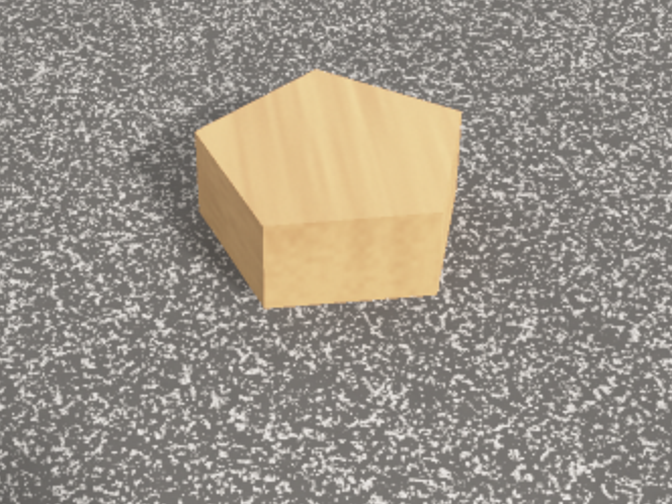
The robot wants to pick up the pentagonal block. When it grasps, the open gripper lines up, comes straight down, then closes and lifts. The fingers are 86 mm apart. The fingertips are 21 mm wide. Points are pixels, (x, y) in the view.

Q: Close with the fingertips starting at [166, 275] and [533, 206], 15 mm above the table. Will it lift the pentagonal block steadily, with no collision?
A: Yes
